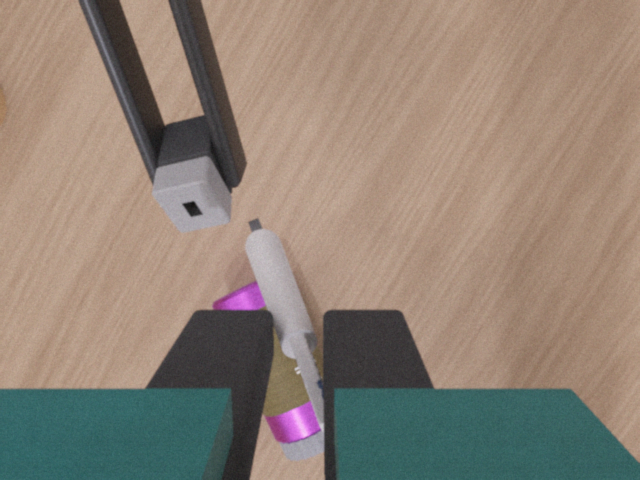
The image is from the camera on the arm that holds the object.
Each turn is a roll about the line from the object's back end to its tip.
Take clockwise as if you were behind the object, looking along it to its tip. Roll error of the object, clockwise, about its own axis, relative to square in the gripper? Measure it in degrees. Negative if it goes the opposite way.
-11.3
